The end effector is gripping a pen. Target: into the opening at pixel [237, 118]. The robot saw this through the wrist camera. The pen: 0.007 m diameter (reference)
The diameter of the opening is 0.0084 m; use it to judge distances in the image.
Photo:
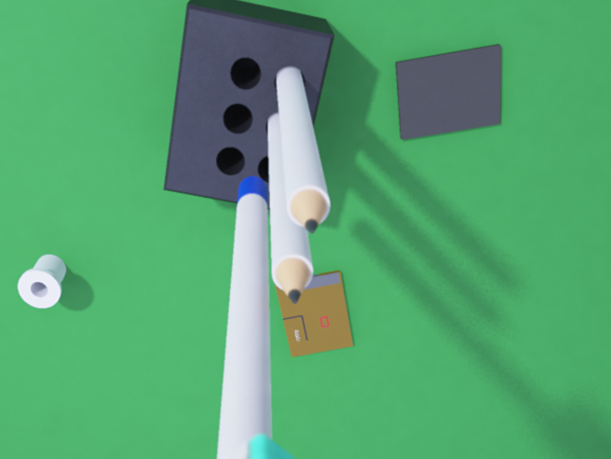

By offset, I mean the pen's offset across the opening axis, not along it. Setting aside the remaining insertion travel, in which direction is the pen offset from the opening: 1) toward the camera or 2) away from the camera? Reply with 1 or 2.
2

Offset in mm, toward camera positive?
-8 mm

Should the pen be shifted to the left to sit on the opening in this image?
Yes
